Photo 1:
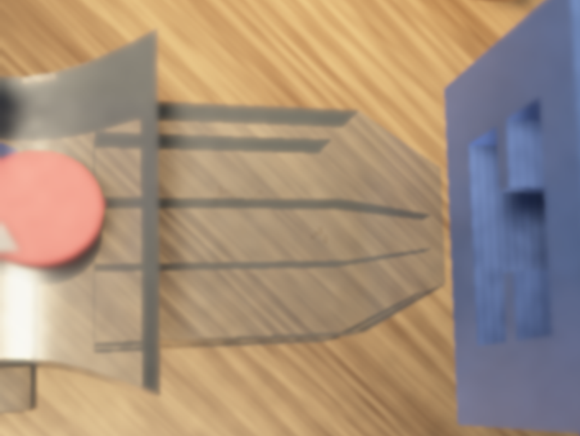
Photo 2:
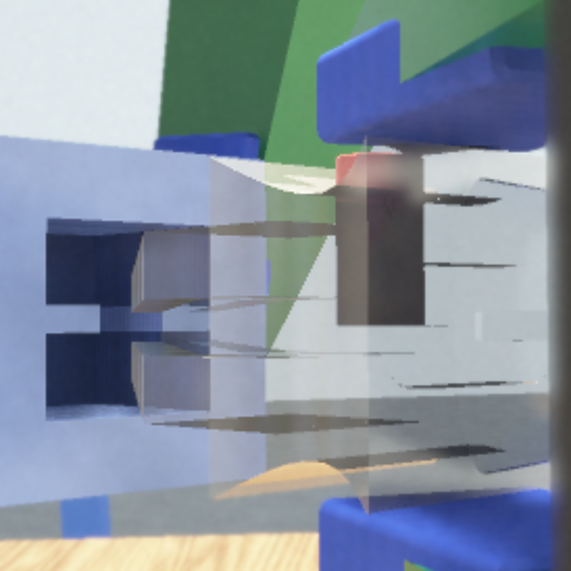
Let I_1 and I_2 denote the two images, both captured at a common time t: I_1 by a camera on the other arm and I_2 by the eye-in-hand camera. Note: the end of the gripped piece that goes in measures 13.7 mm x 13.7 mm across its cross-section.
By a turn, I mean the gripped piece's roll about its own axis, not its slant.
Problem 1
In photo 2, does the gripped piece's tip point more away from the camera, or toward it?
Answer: away
